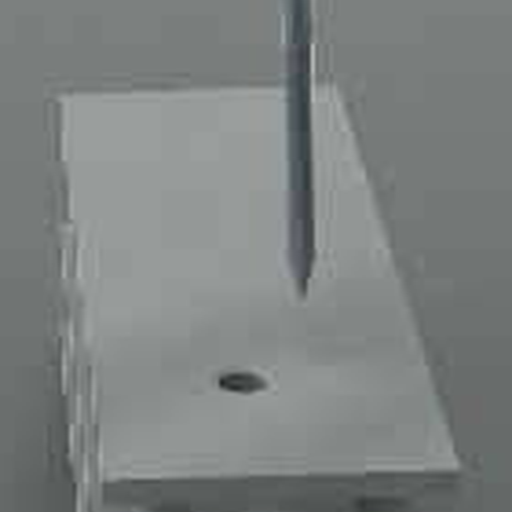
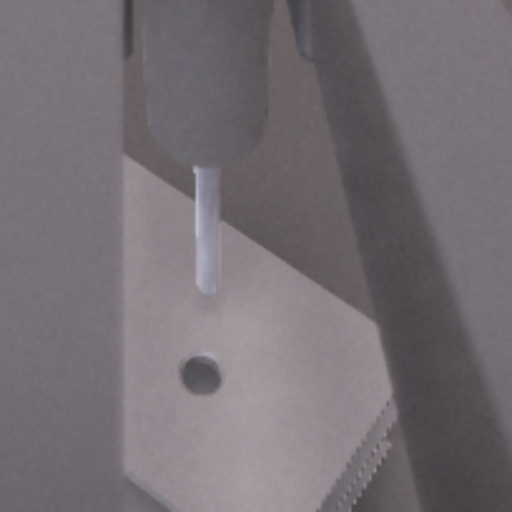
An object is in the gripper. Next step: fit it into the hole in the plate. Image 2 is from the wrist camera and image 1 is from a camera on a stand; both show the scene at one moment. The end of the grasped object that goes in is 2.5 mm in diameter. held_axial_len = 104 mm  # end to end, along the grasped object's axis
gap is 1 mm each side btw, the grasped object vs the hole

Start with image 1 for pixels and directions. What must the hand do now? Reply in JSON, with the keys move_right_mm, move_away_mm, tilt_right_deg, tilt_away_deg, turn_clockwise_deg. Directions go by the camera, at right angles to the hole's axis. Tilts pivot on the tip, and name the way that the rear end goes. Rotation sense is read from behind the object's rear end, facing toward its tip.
{"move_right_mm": -5.0, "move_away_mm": -3.6, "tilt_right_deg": 3, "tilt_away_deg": -1, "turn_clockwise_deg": 0}

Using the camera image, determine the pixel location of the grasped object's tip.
(301,298)

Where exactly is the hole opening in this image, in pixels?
(242,379)

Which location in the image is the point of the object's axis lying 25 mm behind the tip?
(298,30)

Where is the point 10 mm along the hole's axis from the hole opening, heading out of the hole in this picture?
(245,277)

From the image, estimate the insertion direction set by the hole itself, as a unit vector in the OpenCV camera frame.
[0.05, 0.85, 0.52]

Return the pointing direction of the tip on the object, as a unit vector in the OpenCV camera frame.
[0.09, 0.86, 0.50]

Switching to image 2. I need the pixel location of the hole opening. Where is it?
(201,373)

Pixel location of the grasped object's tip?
(208,296)

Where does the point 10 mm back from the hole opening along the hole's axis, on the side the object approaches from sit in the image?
(204,335)

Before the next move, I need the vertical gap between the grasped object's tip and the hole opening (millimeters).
6.3 mm

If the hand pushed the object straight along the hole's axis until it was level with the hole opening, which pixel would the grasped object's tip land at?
(206,320)

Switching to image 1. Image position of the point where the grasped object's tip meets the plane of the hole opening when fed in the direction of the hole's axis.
(299,361)
